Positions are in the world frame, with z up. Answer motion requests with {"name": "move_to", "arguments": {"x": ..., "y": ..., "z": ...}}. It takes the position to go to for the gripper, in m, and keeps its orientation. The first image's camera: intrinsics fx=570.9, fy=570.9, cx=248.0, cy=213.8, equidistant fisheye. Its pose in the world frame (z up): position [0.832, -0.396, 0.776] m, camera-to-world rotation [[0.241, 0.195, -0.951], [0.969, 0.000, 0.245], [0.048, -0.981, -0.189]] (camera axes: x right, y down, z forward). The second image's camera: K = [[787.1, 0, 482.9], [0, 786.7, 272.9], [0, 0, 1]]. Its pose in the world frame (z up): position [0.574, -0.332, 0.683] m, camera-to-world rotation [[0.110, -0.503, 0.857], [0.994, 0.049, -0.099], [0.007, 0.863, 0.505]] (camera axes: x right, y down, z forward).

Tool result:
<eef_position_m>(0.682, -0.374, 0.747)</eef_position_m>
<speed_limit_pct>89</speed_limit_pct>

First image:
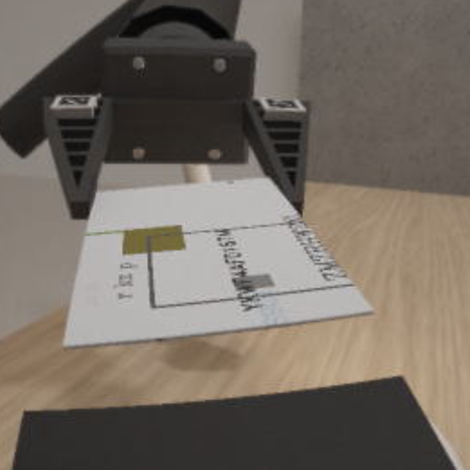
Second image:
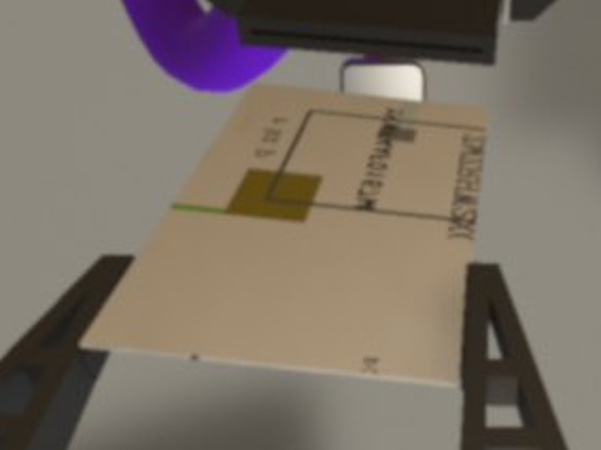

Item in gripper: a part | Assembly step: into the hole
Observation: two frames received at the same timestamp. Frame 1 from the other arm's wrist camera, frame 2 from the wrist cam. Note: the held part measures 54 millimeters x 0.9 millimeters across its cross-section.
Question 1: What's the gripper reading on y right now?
-0.374
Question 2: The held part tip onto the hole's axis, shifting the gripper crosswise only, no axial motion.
{"name": "move_to", "arguments": {"x": 0.680, "y": -0.376, "z": 0.740}}
